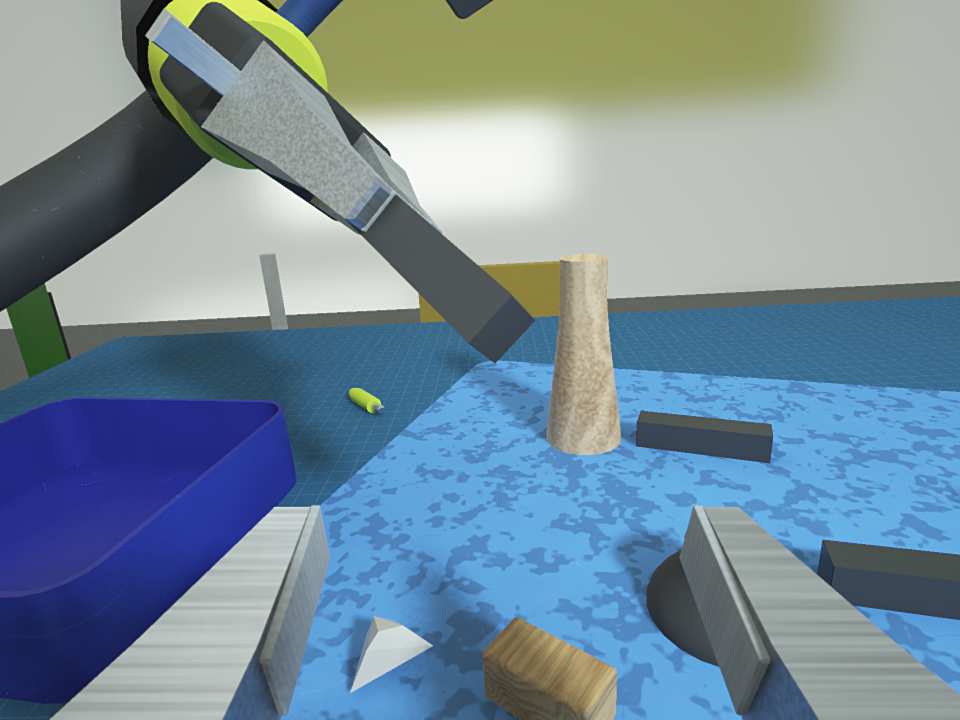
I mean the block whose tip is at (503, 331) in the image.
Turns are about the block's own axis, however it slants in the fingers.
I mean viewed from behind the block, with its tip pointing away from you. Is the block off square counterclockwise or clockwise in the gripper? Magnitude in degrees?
4° counterclockwise

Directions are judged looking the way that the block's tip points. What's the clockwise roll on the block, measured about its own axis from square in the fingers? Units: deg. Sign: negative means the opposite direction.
-4
